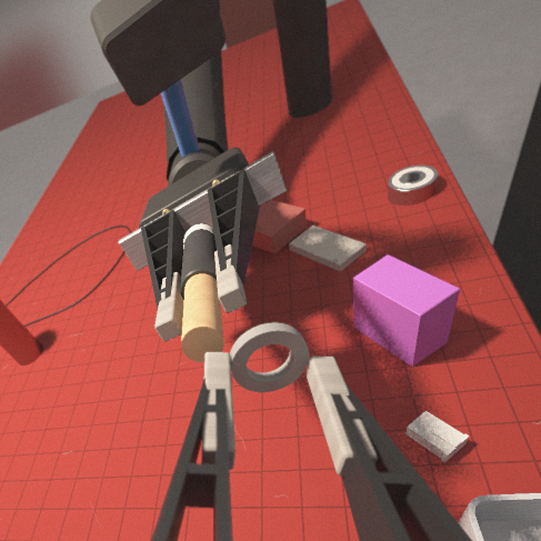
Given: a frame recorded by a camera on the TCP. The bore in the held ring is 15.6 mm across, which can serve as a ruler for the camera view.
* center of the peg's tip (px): [202, 345]
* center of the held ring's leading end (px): [266, 355]
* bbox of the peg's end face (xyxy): [181, 326, 224, 362]
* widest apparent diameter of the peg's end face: 43 px
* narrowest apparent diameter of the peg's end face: 36 px
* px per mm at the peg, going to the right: 3.0
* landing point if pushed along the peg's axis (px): [266, 352]

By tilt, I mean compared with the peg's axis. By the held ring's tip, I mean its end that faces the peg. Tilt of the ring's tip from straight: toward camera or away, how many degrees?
Toward, 4.2°

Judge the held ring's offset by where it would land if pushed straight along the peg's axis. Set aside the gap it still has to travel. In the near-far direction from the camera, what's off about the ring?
It's too far from the camera.

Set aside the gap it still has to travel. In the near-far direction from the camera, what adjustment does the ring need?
Move it nearer the camera.

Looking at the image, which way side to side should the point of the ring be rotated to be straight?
Right
